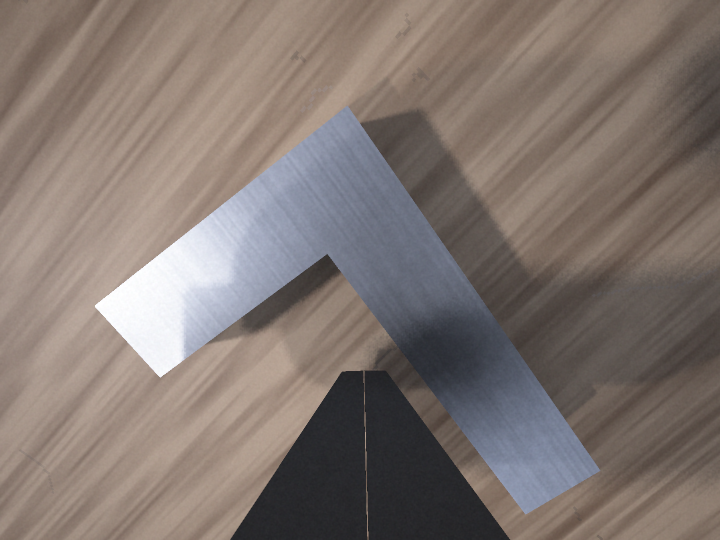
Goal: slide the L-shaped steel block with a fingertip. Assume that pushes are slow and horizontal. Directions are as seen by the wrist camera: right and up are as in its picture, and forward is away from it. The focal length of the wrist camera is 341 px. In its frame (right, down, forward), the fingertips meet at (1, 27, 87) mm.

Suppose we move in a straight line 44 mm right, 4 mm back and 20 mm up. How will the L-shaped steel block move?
It slides, and turns counterclockwise by about 35° (seen from above).

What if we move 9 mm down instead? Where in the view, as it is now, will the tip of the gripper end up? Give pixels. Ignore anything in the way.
(364, 412)

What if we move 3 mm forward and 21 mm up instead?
(364, 294)
